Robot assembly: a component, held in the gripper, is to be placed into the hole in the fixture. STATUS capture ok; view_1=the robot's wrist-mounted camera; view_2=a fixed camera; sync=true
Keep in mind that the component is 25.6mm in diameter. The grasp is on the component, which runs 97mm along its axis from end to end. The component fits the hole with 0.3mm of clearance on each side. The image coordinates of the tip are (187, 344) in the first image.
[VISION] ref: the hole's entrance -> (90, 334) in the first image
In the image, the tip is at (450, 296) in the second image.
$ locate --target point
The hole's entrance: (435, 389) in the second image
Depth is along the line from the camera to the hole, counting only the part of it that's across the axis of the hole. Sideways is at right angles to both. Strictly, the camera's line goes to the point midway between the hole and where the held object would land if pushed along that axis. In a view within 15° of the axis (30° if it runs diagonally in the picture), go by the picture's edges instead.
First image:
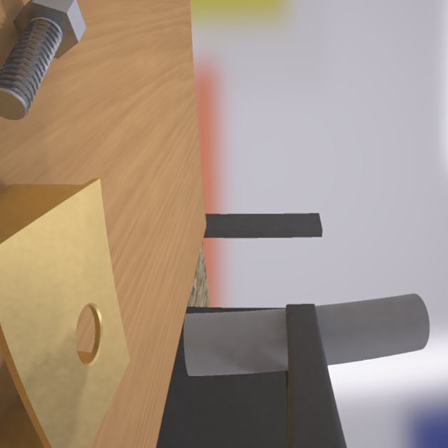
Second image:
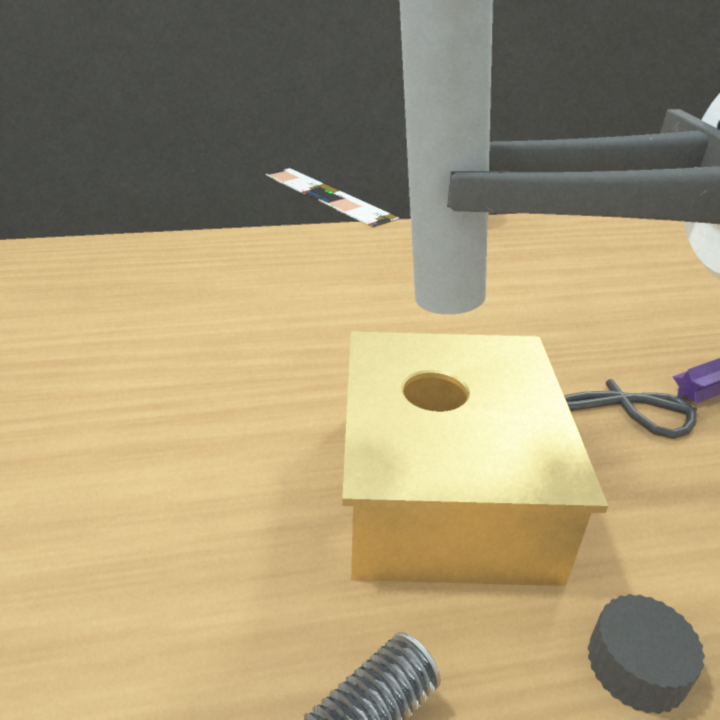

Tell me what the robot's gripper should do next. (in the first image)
Tilt the component's back end 4.3 degrees down in the image and 5.4 degrees closer to the camera, pivoting on its tip. Move the component 0.7 mm up in the image and 1.1 mm farther from the camera. Then guide it straight in.
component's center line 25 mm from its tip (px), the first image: (250, 342)
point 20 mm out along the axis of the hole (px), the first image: (133, 339)
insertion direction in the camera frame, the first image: [-1.00, 0.01, 0.01]
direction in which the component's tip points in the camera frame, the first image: [-0.99, 0.04, -0.10]
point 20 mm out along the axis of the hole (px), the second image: (440, 348)
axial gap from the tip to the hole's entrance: 43.2 mm
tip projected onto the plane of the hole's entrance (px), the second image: (438, 390)
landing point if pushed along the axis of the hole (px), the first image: (89, 336)
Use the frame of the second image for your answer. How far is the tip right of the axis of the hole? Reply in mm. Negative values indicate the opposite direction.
+1.3
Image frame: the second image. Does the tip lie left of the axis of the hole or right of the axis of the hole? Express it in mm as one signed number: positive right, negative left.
+1.3
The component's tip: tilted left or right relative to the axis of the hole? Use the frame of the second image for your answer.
right
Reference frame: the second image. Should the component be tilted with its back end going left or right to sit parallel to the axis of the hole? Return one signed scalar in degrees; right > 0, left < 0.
+6.7
